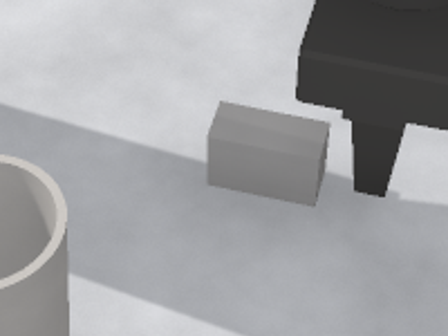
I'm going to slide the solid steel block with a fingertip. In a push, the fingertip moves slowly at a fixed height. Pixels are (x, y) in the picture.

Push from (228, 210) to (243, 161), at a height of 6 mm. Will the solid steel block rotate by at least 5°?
Yes.
